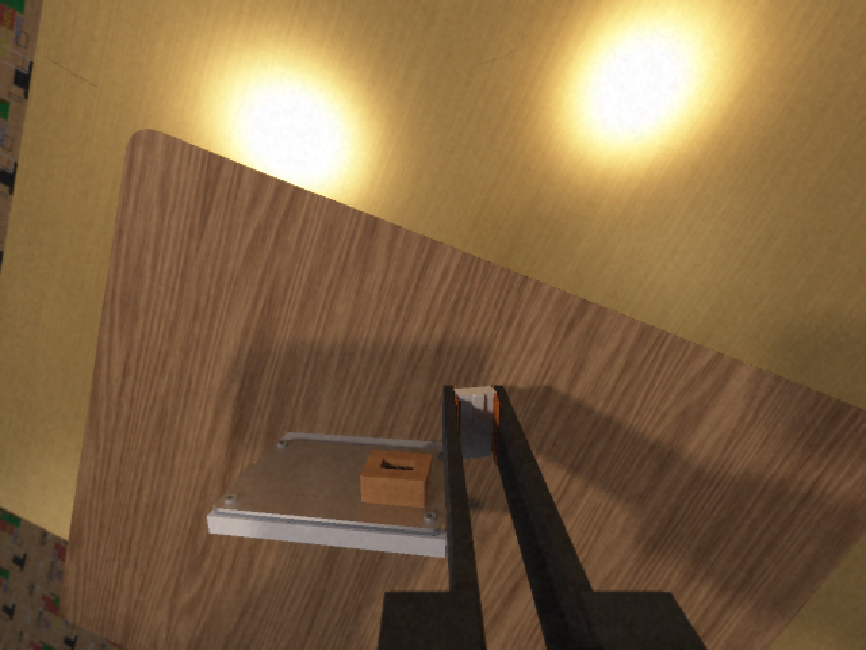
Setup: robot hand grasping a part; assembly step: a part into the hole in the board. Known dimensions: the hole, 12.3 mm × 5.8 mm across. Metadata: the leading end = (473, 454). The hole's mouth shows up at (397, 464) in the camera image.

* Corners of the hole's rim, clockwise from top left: (383, 459), (415, 461), (412, 470), (379, 467)
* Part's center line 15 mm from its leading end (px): (474, 415)
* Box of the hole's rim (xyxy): [379, 459, 415, 470]
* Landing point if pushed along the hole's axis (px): (472, 471)
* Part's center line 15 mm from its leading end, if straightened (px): (474, 416)
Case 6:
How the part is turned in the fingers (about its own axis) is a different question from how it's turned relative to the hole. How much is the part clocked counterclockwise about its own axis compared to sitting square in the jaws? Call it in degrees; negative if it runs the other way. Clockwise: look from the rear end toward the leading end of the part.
13
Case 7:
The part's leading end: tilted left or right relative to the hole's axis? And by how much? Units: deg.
0°
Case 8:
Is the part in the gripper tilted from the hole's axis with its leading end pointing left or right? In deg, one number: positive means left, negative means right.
0
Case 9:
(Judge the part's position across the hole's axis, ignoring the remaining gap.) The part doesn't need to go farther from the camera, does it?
Yes, it does.
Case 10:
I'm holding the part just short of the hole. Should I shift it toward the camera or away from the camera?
I should shift it away from the camera.
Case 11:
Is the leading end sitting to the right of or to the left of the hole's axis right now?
Right
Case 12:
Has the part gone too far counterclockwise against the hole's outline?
Yes
